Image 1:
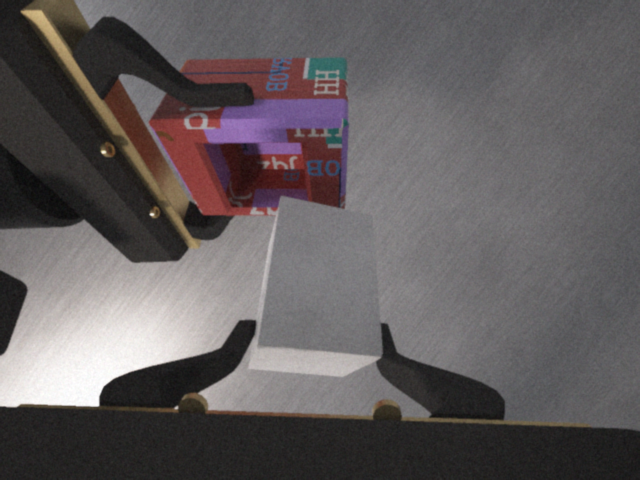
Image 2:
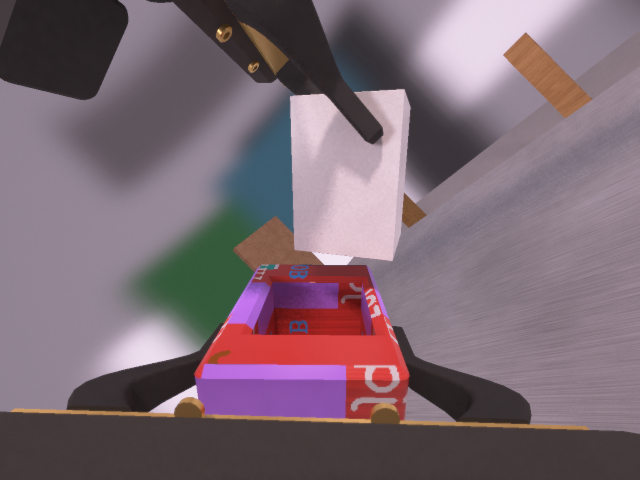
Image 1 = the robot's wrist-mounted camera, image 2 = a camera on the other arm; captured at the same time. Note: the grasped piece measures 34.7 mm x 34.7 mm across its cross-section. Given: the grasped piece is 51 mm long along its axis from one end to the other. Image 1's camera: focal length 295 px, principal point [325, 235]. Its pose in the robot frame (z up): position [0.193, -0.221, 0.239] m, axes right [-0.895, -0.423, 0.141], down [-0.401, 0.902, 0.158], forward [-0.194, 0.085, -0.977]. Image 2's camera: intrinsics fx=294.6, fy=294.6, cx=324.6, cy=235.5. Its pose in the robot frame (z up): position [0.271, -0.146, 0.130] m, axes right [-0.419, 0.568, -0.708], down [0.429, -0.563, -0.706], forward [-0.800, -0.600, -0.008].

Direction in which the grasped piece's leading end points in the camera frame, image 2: [0.00, 0.96, 0.28]
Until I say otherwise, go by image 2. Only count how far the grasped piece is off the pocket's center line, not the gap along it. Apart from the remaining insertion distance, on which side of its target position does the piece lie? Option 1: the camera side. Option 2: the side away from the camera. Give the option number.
2
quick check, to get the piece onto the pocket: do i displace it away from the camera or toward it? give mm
toward the camera, 22.5 mm
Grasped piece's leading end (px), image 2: [352, 241]
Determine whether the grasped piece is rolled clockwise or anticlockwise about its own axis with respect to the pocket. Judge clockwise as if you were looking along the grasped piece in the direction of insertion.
Clockwise
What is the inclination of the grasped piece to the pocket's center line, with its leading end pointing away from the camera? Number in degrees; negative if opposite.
0.0
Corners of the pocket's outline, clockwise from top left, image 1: [201, 146], [301, 146], [308, 211], [230, 210]
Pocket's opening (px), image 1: [261, 182]
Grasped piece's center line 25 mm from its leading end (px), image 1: [312, 287]
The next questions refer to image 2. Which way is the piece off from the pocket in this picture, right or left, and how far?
Right, 13.1 mm
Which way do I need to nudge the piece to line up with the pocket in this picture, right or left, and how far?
Left, 13.1 mm
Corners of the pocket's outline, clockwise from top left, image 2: [272, 277], [362, 278], [376, 331], [249, 330]
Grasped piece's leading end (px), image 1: [316, 231]
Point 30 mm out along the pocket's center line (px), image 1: [247, 245]
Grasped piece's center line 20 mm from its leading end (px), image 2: [353, 190]
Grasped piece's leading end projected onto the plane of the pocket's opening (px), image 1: [317, 205]
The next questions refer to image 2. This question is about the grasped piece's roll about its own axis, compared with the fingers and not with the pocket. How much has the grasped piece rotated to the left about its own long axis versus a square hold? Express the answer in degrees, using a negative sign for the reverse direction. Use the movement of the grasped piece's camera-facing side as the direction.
17.6
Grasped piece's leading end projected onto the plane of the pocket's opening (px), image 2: [351, 273]
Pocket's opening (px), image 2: [315, 299]
